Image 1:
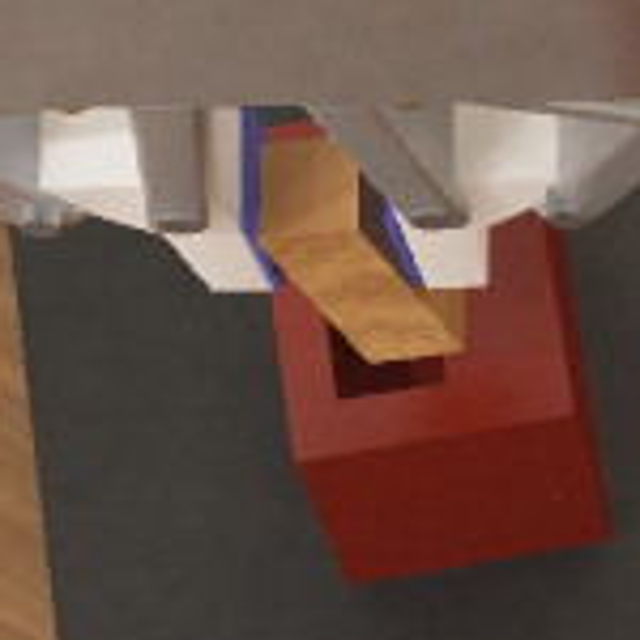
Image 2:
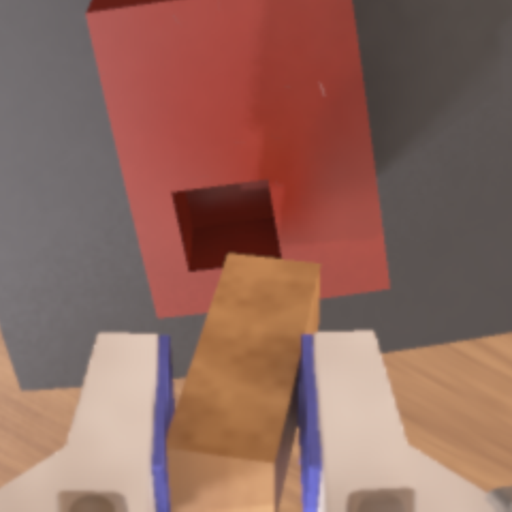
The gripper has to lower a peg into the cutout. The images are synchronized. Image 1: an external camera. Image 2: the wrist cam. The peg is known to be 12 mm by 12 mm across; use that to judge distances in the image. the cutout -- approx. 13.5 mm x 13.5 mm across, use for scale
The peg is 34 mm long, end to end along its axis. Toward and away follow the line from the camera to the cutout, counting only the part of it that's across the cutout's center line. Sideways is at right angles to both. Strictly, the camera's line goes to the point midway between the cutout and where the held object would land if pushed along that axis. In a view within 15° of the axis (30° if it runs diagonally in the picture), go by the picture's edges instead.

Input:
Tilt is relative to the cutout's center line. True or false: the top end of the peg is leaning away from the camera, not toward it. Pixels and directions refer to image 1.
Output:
False
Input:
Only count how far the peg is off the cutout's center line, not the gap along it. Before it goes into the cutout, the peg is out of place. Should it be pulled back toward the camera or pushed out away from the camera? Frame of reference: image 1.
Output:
Pushed out
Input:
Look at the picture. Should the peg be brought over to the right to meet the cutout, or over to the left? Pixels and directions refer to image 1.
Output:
left
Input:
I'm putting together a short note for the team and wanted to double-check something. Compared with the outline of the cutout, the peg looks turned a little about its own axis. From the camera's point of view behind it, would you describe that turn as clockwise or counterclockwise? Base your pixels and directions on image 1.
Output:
Clockwise
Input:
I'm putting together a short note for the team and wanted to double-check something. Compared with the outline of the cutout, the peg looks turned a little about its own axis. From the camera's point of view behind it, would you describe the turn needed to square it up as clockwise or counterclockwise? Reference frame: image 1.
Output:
Counterclockwise
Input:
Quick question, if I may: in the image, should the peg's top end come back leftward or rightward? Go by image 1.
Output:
It should come back 12° rightward.
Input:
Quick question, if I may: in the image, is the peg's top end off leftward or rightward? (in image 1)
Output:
It is off 12° leftward.
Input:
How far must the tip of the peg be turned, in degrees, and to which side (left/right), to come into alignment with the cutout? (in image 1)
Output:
12 degrees, left
